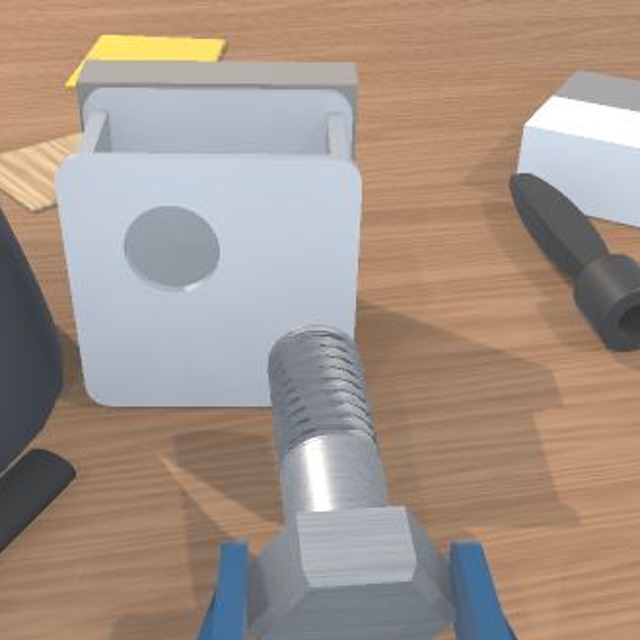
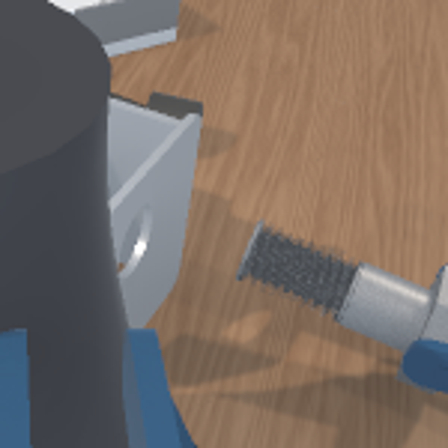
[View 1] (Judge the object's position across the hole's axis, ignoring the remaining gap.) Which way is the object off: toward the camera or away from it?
Away from the camera, 8.4 mm.

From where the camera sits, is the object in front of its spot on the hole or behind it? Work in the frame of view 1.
behind

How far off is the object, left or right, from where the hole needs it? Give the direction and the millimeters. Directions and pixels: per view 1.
25.4 mm right

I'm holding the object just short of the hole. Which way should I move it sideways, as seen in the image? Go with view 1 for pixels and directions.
Left.

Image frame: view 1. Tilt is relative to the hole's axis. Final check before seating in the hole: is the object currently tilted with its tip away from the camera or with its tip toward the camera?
It is tilted with its tip 7° toward the camera.

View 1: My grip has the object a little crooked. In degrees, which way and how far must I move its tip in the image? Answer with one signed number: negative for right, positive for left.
-5°
